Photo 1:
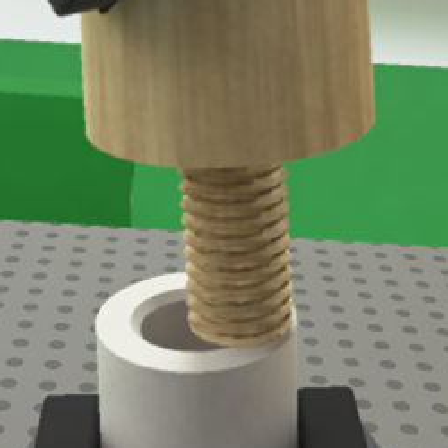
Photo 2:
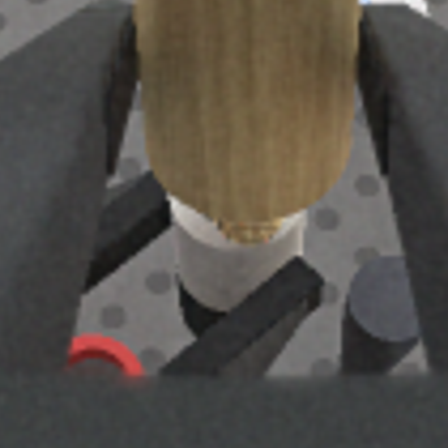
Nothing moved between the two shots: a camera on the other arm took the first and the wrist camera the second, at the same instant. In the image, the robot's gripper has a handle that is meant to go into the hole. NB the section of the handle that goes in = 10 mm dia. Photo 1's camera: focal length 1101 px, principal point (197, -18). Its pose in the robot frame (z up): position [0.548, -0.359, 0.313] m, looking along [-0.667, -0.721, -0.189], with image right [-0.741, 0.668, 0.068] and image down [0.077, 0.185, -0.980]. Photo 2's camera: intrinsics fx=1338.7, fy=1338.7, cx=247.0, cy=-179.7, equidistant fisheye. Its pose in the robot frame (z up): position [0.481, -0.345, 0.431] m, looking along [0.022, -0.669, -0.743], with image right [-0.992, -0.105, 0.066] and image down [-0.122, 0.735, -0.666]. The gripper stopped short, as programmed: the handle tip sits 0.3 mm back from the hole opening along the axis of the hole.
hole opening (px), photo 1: (196, 317)
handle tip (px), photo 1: (241, 322)
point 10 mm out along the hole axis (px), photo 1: (193, 218)
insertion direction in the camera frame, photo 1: [0.02, 0.98, 0.19]
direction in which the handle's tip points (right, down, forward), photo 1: [0.06, 0.98, 0.17]
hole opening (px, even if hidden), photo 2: (237, 190)
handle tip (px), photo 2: (248, 215)
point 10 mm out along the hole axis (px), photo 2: (237, 152)
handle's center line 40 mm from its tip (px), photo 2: (247, 33)
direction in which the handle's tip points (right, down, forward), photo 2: [0.00, 0.74, 0.67]
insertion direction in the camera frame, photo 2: [0.00, 0.72, 0.70]
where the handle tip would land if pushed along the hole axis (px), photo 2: (248, 217)
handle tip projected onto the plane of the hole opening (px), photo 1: (241, 325)
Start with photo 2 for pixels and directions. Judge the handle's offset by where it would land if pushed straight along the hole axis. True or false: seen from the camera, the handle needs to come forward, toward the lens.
False
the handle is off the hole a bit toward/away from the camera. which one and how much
toward, 4 mm
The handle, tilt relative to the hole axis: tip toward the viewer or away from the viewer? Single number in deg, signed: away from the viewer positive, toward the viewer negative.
-2
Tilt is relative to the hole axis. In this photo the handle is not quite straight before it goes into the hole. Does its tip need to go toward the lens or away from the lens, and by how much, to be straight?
Away from the lens, 2°
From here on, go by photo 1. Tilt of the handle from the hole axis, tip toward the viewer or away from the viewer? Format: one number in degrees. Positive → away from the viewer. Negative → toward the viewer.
-1
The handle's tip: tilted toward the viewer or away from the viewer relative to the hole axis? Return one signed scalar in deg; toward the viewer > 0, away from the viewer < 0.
1
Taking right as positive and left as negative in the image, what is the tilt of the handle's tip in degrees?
2°
